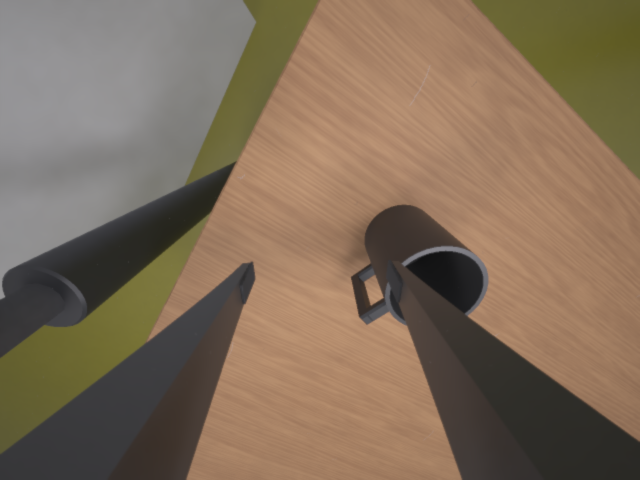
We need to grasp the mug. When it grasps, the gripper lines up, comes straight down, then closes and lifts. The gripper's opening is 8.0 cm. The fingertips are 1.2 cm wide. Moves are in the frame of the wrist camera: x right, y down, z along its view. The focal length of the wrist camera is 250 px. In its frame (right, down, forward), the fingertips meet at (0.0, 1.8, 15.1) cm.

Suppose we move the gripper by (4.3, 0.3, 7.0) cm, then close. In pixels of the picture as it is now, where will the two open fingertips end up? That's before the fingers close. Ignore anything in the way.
(323, 264) and (414, 263)

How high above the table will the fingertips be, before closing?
6.4 cm

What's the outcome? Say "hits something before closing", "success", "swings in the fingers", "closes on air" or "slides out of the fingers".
success

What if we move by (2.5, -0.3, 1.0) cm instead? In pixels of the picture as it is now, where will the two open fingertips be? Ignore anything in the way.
(297, 263) and (421, 261)

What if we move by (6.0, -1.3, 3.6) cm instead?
(346, 246) and (453, 245)

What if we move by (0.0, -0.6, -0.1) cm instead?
(254, 259) and (387, 258)

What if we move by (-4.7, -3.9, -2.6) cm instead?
(146, 198) and (306, 196)

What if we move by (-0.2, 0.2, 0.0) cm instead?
(250, 273) and (382, 271)

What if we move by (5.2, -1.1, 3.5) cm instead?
(336, 249) and (444, 248)

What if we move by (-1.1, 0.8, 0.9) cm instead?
(241, 281) and (365, 279)

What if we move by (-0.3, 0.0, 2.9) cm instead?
(261, 265) and (372, 263)
